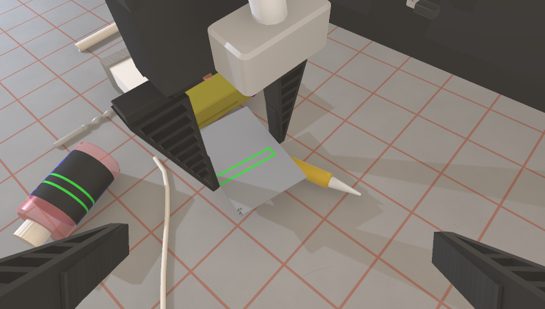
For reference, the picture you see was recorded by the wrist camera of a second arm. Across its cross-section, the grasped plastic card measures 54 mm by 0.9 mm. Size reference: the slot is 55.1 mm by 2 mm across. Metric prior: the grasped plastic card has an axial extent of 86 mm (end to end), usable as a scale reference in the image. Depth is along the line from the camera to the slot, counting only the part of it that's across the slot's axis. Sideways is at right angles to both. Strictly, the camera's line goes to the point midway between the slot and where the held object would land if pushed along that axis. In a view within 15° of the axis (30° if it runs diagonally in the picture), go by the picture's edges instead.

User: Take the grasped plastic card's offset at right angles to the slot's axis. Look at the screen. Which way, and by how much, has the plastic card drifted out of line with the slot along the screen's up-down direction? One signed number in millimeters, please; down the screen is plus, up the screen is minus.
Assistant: -2 mm
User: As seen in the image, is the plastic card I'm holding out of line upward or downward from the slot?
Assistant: upward
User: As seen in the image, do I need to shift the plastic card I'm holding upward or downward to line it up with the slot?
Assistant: downward
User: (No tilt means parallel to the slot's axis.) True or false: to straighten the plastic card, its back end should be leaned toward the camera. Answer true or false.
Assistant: false
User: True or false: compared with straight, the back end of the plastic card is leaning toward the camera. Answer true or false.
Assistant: true
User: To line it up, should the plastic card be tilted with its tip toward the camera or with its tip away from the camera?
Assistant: Tilt it 3° with its tip toward the camera.
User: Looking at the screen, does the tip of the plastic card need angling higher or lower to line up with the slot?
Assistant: Lower
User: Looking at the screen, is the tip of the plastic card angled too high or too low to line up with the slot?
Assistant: Too high
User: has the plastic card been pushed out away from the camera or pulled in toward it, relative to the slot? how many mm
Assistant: pulled in toward the camera, 6 mm
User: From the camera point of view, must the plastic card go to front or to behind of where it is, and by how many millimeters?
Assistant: To behind, 6 mm
